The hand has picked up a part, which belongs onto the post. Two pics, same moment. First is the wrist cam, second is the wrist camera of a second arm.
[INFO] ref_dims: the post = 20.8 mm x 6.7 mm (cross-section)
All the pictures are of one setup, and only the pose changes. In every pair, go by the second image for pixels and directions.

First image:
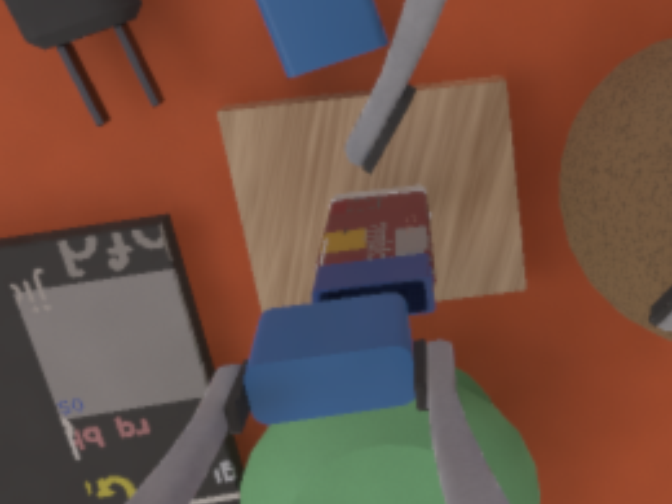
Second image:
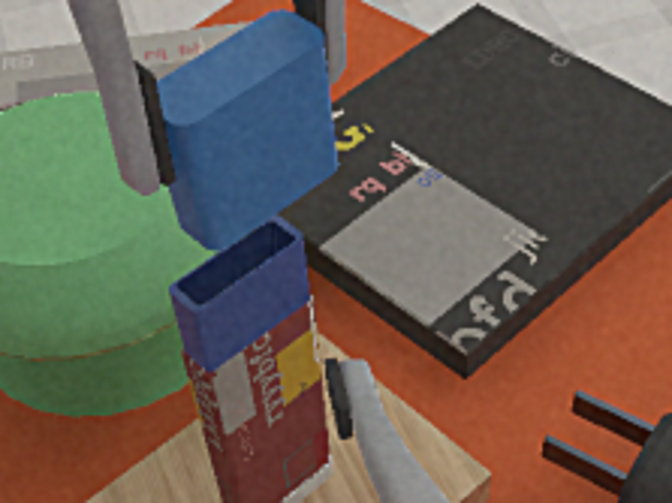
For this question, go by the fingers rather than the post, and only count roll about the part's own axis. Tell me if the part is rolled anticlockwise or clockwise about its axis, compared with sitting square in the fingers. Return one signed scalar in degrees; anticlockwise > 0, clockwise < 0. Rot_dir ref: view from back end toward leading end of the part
0
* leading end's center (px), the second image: (260, 194)
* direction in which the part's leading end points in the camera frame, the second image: [0.08, 0.58, 0.81]

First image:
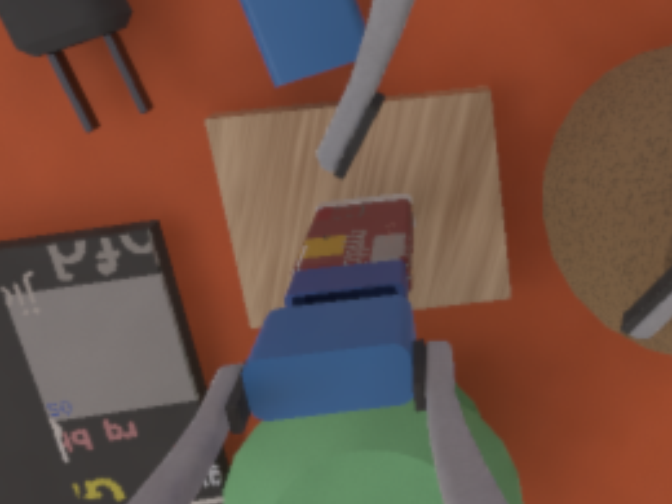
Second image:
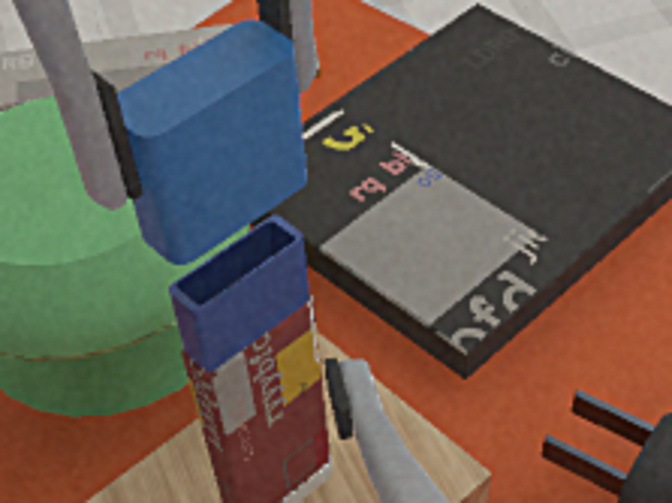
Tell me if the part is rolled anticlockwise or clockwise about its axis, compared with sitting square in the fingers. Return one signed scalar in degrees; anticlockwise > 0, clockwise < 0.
0
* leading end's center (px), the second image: (226, 207)
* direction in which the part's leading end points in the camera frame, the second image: [0.04, 0.58, 0.81]

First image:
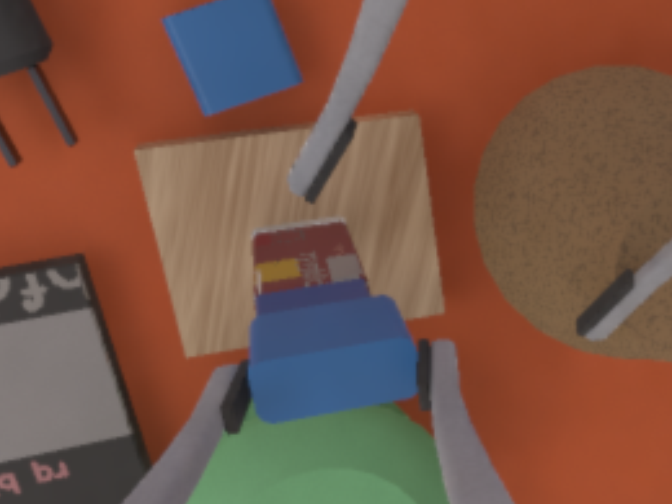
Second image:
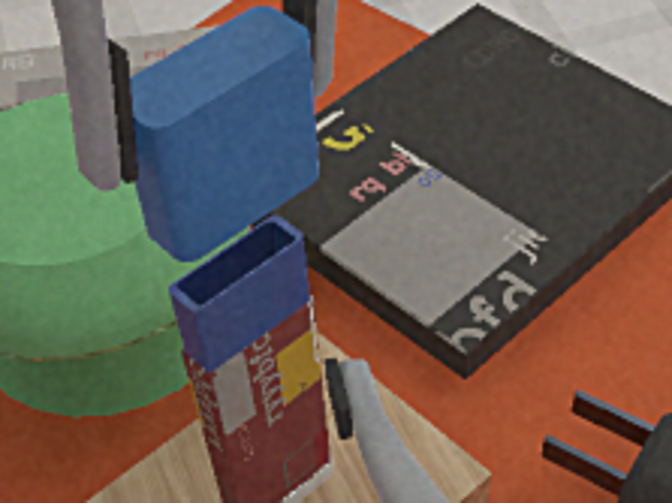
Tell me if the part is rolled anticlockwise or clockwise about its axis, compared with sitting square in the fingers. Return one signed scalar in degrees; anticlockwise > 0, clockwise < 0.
0
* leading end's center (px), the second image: (235, 202)
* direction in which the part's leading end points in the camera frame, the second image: [0.03, 0.58, 0.82]
